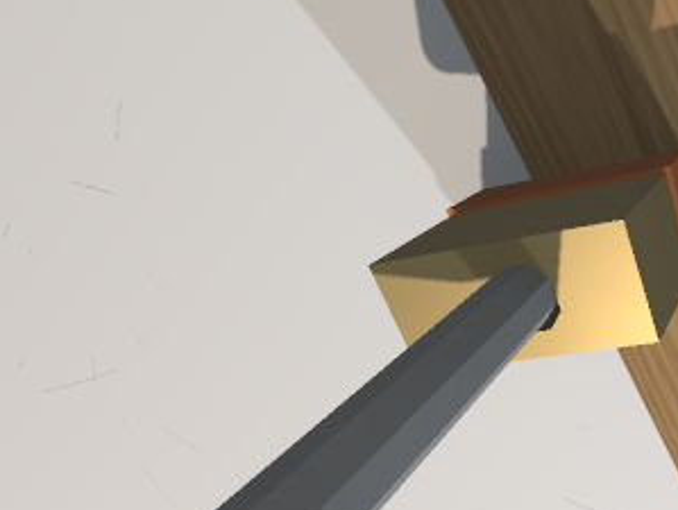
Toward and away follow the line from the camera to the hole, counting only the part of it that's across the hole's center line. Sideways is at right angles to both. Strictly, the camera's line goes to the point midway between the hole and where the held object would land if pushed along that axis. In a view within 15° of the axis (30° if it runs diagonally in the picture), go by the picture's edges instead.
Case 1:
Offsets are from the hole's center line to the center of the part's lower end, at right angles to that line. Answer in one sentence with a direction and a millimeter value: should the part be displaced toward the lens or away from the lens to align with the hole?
It should be displaced 1 mm away from the lens.
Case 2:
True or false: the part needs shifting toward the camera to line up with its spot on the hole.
False
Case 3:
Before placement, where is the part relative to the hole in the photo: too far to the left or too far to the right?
It's too far to the left.
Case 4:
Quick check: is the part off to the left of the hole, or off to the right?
It's off to the left.
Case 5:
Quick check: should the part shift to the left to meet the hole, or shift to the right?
It should shift to the right.
